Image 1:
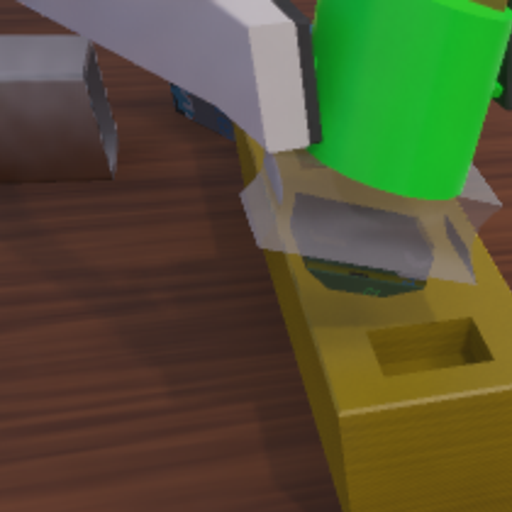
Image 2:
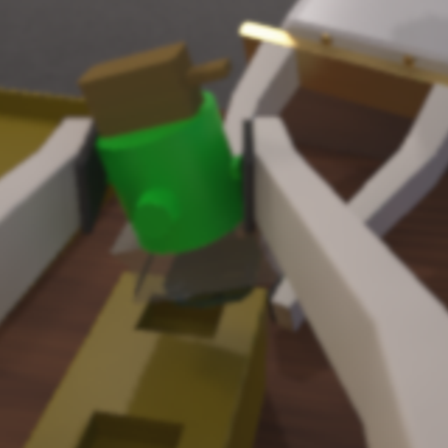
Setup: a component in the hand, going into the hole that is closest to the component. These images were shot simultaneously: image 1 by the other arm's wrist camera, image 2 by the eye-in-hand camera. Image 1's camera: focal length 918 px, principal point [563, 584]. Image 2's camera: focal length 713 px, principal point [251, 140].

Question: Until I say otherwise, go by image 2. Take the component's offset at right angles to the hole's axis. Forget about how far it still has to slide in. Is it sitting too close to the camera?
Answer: Yes
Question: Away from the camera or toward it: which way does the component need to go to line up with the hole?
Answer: away
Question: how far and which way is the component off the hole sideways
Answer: 11 mm right
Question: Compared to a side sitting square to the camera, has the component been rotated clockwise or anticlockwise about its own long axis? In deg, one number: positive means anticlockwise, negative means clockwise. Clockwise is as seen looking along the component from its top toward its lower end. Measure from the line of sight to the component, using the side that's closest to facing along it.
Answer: -24
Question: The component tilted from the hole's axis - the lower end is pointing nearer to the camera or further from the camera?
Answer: nearer
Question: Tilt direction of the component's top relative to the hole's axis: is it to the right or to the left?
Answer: left
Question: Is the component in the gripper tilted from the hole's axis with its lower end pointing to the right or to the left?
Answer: right
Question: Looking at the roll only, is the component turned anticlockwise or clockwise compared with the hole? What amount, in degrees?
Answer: anticlockwise, 1°
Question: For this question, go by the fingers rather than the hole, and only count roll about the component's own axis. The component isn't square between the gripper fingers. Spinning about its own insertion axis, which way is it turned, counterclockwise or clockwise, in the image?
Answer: clockwise
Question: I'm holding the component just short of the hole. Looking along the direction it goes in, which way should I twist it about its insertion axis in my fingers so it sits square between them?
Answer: Counterclockwise
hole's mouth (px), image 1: [429, 345]
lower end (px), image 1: [351, 283]
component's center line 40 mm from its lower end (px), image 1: [410, 36]
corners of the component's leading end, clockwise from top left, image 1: [319, 268], [373, 277], [383, 297], [328, 289]
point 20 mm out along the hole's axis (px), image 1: [426, 243]
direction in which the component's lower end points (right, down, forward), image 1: [-0.36, 0.70, 0.62]
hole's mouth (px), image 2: [181, 315]
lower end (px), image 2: [224, 295]
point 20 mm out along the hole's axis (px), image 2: [178, 250]
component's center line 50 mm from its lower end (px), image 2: [150, 109]
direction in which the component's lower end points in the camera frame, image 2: [0.30, 0.87, 0.38]
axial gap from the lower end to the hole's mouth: 12 mm
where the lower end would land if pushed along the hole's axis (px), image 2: [224, 333]
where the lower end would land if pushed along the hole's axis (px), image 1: [357, 341]
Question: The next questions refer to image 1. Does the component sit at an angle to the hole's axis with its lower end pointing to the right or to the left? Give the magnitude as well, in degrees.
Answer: left, 17°
